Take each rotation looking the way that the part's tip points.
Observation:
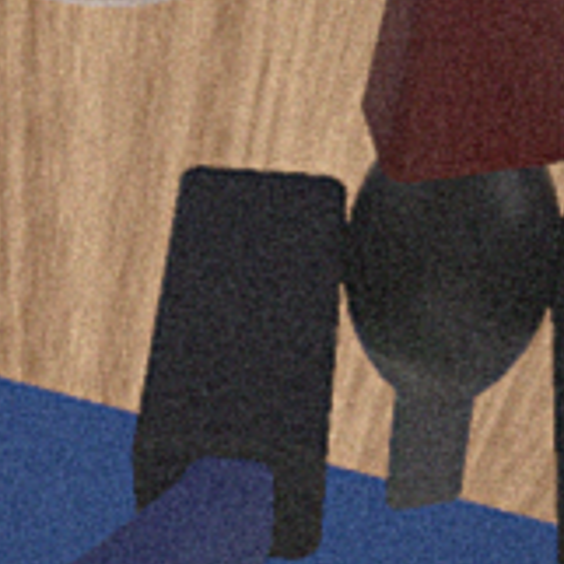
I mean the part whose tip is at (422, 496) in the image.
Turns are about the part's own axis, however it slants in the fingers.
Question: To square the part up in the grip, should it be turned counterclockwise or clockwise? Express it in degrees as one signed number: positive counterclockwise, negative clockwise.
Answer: -16
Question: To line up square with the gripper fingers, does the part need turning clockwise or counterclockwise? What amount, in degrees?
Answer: Clockwise, 16°
